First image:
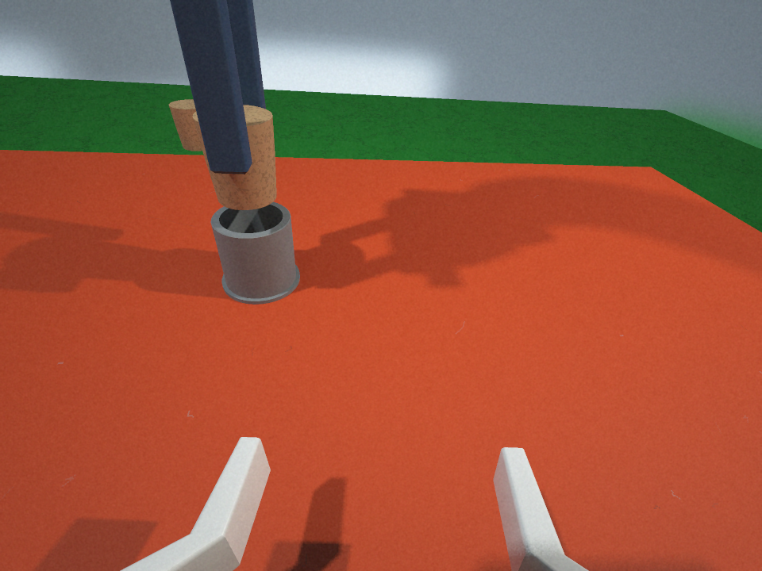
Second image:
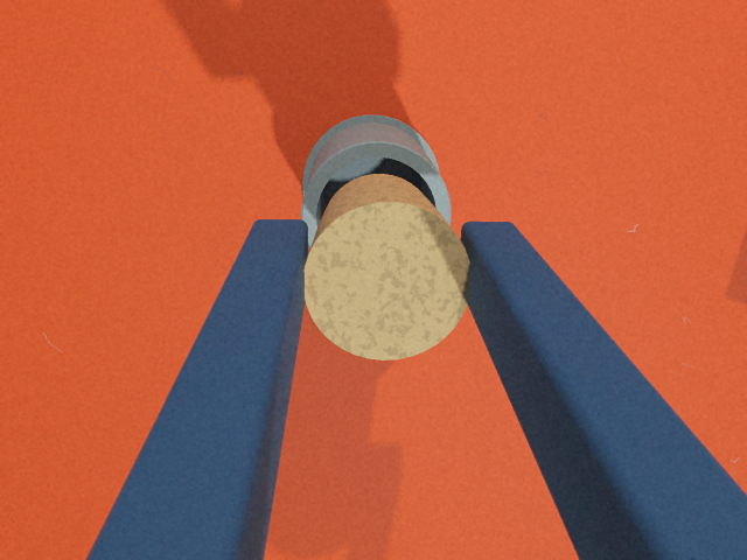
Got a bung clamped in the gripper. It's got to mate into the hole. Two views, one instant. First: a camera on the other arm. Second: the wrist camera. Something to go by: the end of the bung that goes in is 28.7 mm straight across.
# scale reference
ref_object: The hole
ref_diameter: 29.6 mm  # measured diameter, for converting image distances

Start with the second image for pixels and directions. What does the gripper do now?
It's lined up and straight, so guide it straight in.
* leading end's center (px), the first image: (247, 196)
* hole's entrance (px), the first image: (251, 216)
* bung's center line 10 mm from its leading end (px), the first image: (244, 176)
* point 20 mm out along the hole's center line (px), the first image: (245, 177)
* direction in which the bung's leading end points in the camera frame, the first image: [-0.07, 0.76, 0.64]
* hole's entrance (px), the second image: (376, 217)
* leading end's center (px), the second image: (378, 230)
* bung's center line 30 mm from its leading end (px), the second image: (385, 273)
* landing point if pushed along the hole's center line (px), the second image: (376, 218)
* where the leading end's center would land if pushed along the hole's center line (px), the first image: (251, 216)
